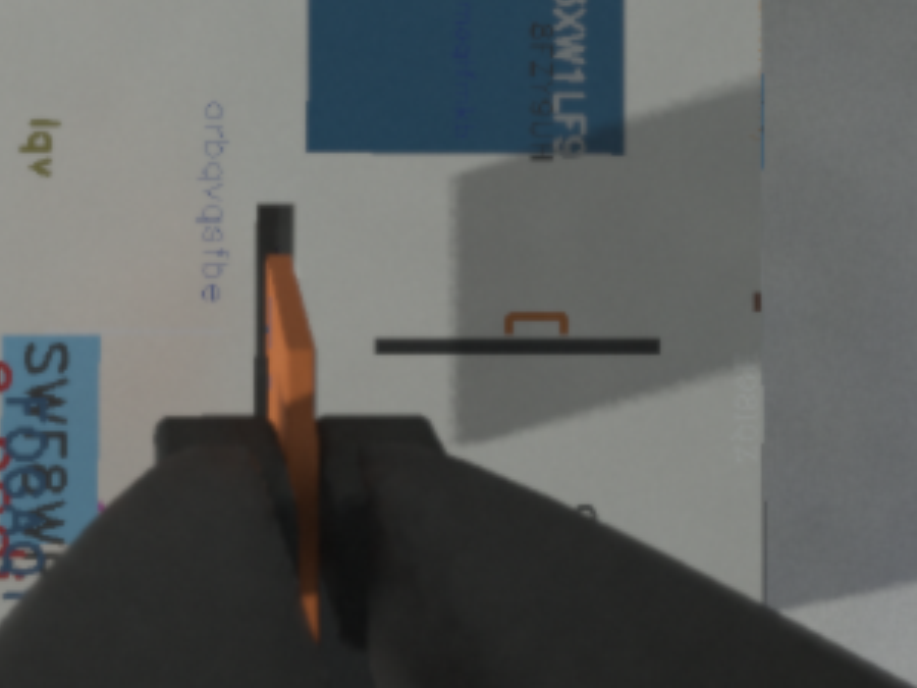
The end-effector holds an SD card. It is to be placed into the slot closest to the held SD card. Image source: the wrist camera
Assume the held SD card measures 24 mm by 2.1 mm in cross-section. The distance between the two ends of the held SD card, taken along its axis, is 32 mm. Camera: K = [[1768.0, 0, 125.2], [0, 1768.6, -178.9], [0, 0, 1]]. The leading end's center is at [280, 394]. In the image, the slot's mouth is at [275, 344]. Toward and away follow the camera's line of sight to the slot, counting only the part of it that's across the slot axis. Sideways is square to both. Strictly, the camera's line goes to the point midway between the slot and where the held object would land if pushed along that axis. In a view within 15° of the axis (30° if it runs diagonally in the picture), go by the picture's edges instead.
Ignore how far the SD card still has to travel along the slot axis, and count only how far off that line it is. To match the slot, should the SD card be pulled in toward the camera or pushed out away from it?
Pulled in
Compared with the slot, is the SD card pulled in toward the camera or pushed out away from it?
Pushed out
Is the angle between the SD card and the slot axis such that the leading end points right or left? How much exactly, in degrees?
Right, 5 degrees
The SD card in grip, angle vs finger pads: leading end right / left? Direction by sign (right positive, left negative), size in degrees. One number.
2
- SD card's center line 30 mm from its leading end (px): [301, 514]
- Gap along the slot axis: 9.1 mm
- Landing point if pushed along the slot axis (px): [265, 367]
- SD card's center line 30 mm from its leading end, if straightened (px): [345, 511]
